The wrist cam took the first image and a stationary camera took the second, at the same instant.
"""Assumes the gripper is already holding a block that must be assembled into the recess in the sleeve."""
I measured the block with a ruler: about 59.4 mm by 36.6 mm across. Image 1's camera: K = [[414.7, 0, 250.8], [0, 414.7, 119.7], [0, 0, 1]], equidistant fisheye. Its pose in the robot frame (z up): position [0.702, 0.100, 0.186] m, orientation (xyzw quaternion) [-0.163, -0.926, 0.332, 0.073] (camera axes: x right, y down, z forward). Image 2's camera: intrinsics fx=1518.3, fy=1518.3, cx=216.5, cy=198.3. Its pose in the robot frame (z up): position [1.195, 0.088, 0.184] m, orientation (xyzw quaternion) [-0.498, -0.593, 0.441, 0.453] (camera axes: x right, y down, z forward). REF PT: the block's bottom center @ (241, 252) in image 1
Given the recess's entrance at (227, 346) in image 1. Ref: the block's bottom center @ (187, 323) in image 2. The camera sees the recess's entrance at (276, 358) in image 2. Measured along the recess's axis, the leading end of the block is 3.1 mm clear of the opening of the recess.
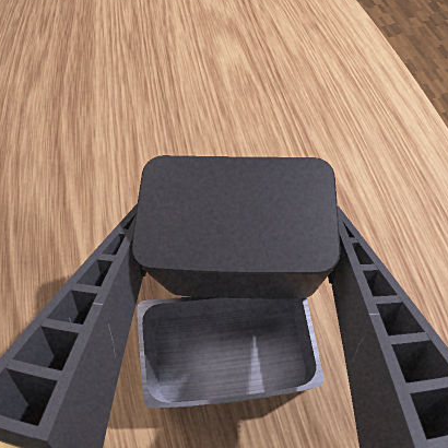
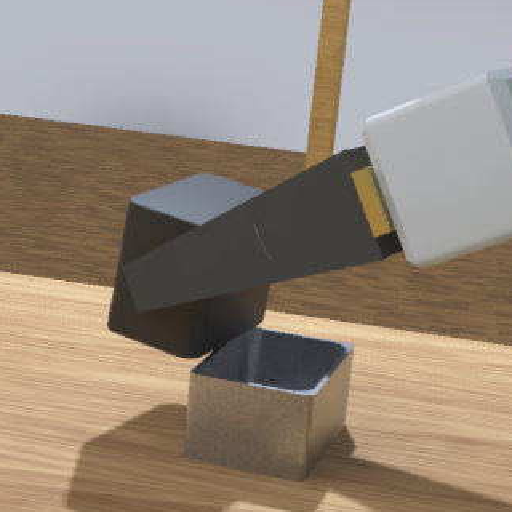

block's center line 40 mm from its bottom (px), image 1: (236, 219)
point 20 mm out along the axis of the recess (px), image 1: (225, 337)
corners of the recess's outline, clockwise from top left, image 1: (141, 304), (299, 286), (319, 382), (148, 403)
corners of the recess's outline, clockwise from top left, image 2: (194, 372), (246, 326), (350, 345), (309, 394)
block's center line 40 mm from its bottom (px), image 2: (207, 217)
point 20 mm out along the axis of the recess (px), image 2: (282, 301)
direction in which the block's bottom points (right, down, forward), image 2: [-0.18, 0.94, 0.28]
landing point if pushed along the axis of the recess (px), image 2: (186, 332)
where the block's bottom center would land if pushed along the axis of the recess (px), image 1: (241, 255)

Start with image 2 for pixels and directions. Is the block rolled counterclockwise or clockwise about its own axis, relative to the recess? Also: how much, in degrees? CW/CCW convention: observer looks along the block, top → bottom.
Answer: clockwise, 9.8°

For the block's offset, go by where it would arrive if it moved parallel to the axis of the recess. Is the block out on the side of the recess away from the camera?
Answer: Yes

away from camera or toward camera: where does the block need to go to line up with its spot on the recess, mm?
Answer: toward camera, 19.1 mm

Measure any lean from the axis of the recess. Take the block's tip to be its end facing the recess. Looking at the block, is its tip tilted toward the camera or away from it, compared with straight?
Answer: away

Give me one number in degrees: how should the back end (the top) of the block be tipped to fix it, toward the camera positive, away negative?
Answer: -4.7°

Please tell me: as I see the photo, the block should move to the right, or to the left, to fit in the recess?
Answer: To the right
